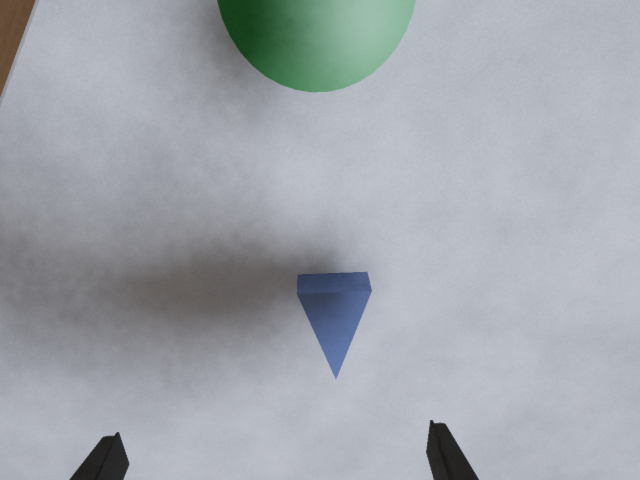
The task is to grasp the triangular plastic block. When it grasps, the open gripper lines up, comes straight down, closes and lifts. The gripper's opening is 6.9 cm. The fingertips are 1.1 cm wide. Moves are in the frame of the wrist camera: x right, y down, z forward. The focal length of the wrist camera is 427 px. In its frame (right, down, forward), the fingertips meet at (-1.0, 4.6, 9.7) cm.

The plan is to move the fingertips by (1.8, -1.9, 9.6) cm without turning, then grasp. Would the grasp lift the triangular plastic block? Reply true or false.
true
